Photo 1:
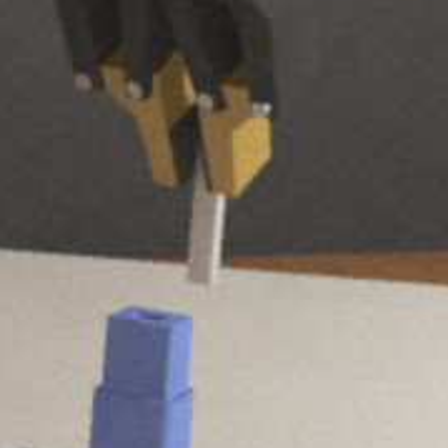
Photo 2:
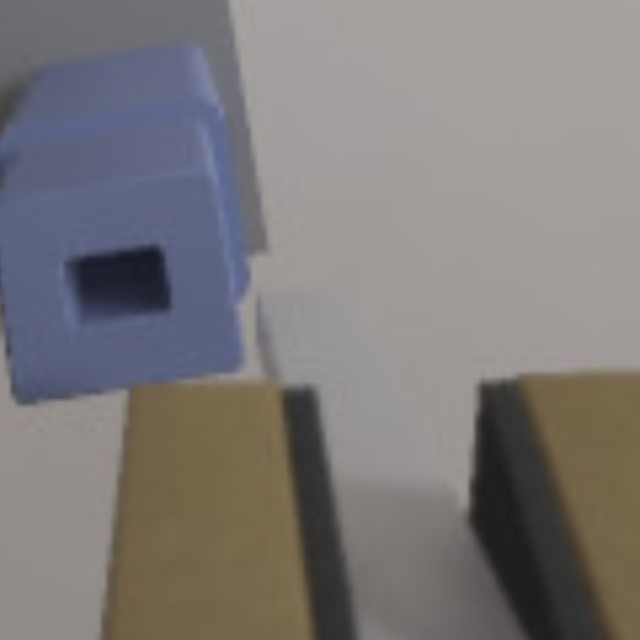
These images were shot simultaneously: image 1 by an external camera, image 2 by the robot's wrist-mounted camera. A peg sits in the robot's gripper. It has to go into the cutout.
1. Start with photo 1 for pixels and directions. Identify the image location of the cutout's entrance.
[150, 316]
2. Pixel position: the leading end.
[201, 283]
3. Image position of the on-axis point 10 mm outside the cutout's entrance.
[153, 279]
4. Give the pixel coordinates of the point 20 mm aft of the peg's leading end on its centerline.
[208, 207]
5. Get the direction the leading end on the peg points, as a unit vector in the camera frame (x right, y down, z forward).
[-0.09, 0.98, 0.19]
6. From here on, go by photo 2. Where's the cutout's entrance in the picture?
[115, 286]
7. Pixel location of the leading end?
[305, 318]
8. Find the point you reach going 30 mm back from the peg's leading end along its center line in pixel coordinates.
[387, 547]
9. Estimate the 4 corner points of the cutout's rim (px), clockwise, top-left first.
[61, 261], [160, 245], [170, 311], [70, 327]
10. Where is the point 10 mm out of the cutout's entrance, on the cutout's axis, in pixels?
[112, 332]
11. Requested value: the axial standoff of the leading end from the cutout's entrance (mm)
11.5 mm
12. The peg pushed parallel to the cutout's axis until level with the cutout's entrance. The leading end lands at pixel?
[287, 267]
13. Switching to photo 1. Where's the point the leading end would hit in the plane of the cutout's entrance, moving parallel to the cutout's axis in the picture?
[197, 325]
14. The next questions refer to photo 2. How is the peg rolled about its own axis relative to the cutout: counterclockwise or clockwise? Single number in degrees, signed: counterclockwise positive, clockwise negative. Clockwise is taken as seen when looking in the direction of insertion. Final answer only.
-7
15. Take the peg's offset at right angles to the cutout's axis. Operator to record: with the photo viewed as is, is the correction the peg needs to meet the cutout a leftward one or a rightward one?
Leftward
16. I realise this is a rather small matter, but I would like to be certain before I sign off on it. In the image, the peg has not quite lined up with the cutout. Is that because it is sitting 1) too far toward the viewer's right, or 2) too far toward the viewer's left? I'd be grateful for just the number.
1
